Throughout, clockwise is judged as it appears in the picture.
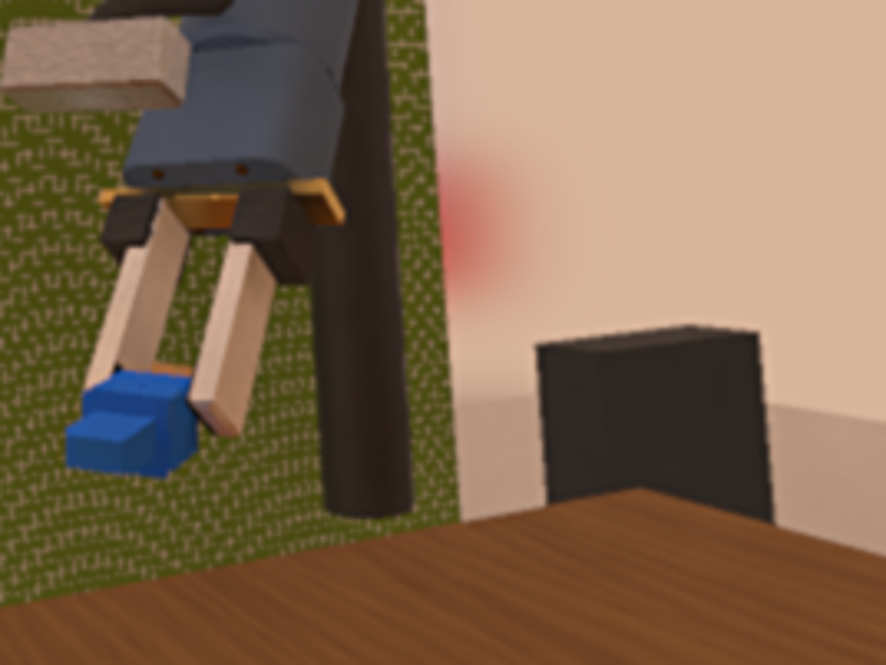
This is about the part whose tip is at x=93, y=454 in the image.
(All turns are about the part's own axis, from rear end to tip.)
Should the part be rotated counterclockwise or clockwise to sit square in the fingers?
counterclockwise
